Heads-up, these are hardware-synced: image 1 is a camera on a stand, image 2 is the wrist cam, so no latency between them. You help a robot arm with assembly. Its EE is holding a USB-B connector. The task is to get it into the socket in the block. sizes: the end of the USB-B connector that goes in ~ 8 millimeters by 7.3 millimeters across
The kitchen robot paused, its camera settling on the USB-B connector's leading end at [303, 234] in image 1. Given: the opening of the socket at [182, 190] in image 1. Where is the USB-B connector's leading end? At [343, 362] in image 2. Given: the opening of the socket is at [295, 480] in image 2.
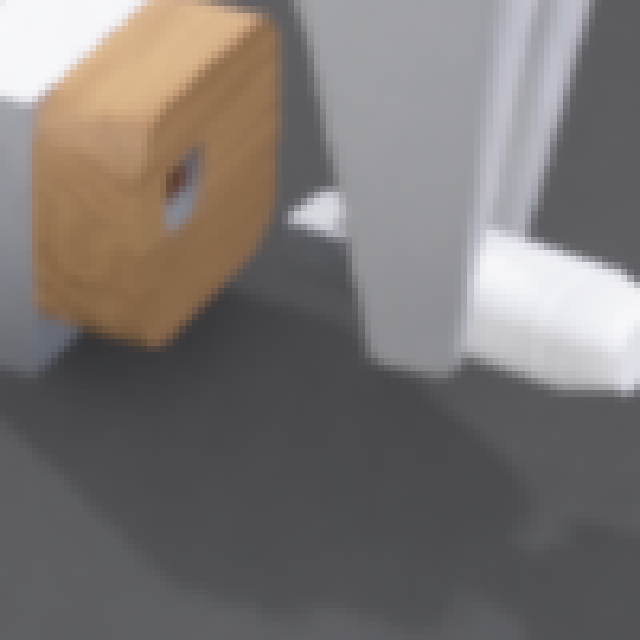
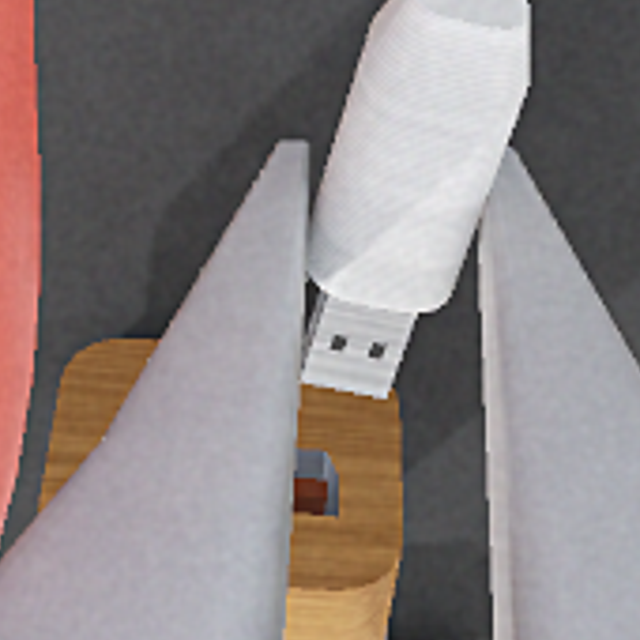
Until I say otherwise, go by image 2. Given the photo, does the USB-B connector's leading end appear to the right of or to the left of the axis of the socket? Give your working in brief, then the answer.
Tip at [343, 362], socket at [295, 480]
Gap along the axis ≈ 16.0 mm
Pushed straight in, it lands at [323, 484]
Its miss has a component of 28.8 px right
Scale that way ≈ 10.44 px/mm
Offset = 28.8 / 10.44 = 2.8 mm
So: Right
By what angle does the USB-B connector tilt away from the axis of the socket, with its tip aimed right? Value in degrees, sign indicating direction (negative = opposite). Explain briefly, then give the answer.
Tip at [343, 362]
30 mm back along its center line: [430, 110]
If it were straight, that would be at [386, 103]
The difference has a component of 44.7 px right
At about 11.91 px/mm, that's 44.7 / 11.91 = 3.8 mm
Its back end leans asin(3.8 / 30) = 7° that way, so its tip points left
So: -7
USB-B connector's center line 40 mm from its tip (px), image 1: [625, 343]
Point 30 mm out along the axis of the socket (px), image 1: [432, 254]
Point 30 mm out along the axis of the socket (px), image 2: [331, 243]
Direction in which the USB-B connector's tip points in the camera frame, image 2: [-0.25, 0.84, 0.48]
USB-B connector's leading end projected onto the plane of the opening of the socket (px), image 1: [171, 200]
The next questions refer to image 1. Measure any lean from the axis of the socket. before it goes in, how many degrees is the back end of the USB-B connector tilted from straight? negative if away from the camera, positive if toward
+6°
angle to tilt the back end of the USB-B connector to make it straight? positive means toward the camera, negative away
-6°
